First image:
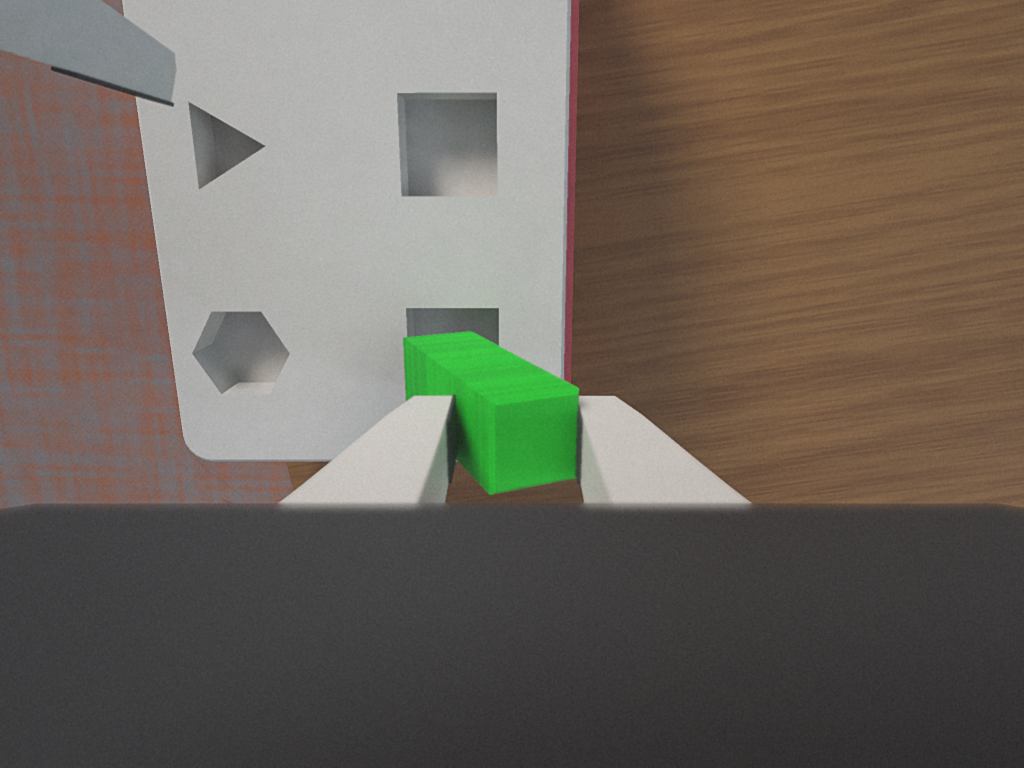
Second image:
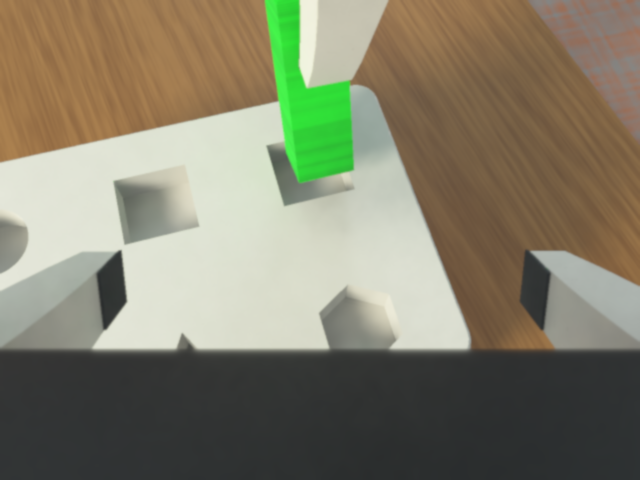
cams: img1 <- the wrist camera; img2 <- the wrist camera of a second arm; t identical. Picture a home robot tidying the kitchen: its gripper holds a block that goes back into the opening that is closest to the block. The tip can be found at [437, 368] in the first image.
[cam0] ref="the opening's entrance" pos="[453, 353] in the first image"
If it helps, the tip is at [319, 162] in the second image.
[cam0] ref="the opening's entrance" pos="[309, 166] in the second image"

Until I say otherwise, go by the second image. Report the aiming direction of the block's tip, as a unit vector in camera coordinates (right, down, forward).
[0.08, 0.74, 0.67]
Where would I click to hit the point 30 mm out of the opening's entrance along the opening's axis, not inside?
[310, 113]
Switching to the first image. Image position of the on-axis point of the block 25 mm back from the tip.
[473, 394]
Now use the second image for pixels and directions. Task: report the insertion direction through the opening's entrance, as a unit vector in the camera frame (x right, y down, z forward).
[-0.03, 0.41, 0.91]
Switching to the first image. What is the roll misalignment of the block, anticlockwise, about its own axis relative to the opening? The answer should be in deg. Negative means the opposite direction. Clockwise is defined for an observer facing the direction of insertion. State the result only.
0
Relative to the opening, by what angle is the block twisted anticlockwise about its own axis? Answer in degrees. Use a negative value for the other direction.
0
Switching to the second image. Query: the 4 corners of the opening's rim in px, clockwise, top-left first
[265, 145], [333, 129], [354, 189], [284, 206]
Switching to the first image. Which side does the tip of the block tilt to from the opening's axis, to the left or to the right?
Left
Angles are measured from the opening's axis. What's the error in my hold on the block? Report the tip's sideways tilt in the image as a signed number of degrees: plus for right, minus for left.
-24°
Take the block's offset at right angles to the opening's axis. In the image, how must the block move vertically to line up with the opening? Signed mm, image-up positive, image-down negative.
+2.2 mm
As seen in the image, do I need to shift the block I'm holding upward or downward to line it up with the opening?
upward
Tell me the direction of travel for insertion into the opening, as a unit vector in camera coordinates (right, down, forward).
[0.00, -0.27, 0.96]
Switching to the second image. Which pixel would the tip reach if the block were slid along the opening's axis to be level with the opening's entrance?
[318, 174]
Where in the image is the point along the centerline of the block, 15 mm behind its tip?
[315, 122]
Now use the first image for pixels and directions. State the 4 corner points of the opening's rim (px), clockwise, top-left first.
[405, 308], [498, 307], [499, 397], [409, 397]
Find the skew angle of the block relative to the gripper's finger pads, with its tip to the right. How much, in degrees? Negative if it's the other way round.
-24
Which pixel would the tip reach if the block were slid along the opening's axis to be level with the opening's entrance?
[440, 361]
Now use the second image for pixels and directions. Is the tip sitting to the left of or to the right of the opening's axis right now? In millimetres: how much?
3.1 mm right
